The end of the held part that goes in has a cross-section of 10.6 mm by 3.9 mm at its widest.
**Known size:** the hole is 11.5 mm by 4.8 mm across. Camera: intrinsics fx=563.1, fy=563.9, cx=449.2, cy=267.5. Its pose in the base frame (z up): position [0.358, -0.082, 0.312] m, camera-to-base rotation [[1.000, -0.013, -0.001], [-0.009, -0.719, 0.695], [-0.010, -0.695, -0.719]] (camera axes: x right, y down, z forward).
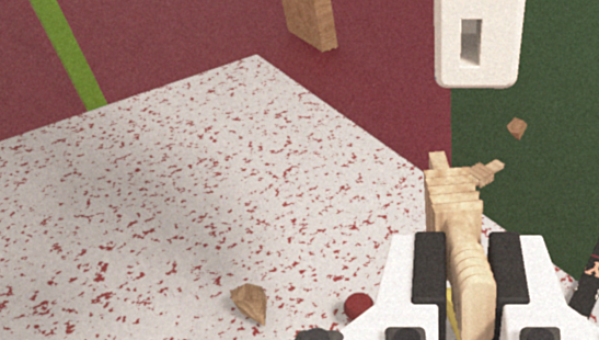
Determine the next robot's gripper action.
Tilt the held part's back end 8.4 degrees to the left and 8.9 degrees further from the camera, pivoting on its tip. Move the held part 9 mm to the right and 29 mm nearer to the camera. Then push it straight in.

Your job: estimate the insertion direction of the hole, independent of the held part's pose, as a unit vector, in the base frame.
[0.00, 1.00, 0.01]

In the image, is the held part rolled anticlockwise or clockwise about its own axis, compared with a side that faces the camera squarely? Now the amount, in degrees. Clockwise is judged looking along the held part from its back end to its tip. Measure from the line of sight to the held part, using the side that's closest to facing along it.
Clockwise, 13.0 degrees

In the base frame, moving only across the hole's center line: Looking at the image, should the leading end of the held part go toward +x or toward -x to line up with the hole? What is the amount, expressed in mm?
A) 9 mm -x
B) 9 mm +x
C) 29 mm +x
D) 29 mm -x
B

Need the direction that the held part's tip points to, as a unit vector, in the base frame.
[-0.14, 0.98, -0.15]
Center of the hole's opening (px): [470, 43]
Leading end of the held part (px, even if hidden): [436, 169]
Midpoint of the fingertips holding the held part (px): [466, 254]
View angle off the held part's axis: 28.4 degrees
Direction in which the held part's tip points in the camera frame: [-0.15, -0.60, 0.79]
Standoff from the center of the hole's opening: 10 mm
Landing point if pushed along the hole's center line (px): [436, 147]
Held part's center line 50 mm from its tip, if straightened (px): [434, 318]
